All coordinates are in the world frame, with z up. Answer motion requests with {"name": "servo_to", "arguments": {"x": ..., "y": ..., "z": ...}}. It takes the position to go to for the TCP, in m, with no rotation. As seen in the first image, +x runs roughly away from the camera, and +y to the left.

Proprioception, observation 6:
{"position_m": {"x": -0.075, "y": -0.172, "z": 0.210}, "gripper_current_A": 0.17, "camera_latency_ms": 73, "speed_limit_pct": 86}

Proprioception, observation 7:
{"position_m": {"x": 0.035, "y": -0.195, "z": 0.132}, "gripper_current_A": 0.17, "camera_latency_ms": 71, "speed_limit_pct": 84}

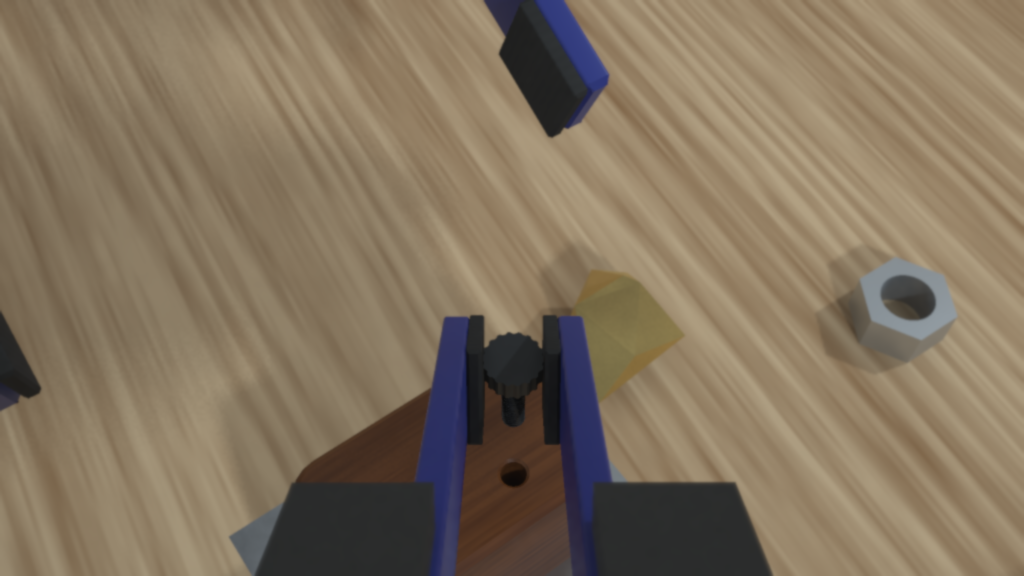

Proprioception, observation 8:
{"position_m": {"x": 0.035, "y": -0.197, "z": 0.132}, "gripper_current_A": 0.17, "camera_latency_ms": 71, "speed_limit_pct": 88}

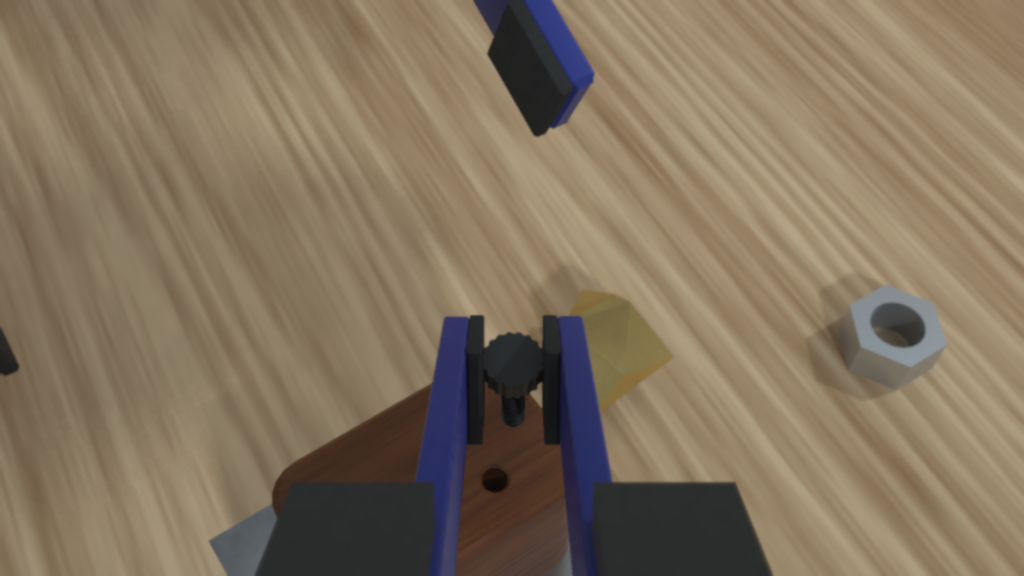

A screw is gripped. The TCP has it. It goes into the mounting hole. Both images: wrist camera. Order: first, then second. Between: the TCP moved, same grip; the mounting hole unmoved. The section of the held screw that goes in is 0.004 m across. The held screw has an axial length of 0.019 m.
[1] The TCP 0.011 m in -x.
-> {"name": "servo_to", "arguments": {"x": 0.024, "y": -0.197, "z": 0.132}}
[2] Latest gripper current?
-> 0.17 A
